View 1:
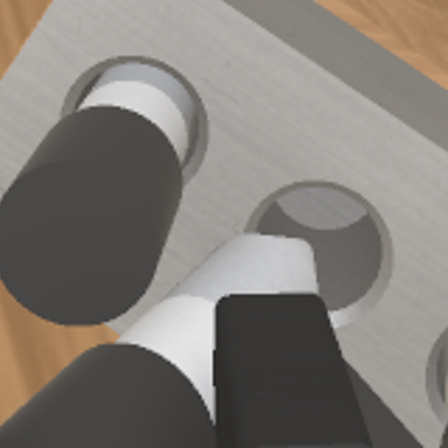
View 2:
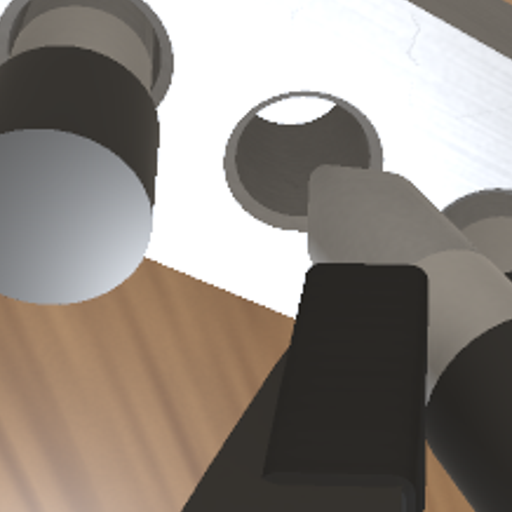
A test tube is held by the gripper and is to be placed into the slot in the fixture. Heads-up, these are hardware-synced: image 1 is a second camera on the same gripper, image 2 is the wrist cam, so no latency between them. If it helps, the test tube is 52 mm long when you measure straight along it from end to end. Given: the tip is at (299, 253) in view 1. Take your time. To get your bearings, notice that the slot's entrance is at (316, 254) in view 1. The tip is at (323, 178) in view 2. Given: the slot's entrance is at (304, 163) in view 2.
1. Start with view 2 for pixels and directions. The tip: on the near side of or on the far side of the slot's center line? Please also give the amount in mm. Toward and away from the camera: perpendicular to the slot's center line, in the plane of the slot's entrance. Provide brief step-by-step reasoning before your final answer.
View 2: tip at (323, 178), slot at (304, 163)
View 1: tip at (299, 253), slot at (316, 254)
Let g be the gap along the axis, d the offset away from view 2's camera, and s the offset to the right in view 2
s ≈ 1.6 mm
In view 2 it looks 1.7 mm out along the axis: 0.47 g + 0.88 d - 0.01 s = 1.7
In view 1 it looks 0.0 mm out along the axis: 0.4 g - 0.91 d + 0.15 s = 0.0
Solving: g = 1.7 mm, d = 1.0 mm
Final answer: far side, 1.0 mm
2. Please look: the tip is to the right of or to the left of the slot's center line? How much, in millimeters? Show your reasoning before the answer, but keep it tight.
Tip at (323, 178), slot at (304, 163)
Gap along the axis ≈ 1.7 mm
Pushed straight in, it lands at (322, 170)
Its miss has a component of 16.6 px right
Scale that way ≈ 10.08 px/mm
Offset = 16.6 / 10.08 = 1.6 mm
Final answer: right, 1.6 mm
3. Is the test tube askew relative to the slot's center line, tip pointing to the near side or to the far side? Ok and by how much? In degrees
near side, 2°
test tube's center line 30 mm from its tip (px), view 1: (173, 389)
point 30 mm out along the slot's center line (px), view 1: (302, 406)
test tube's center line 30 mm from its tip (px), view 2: (465, 343)
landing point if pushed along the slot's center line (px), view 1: (300, 246)
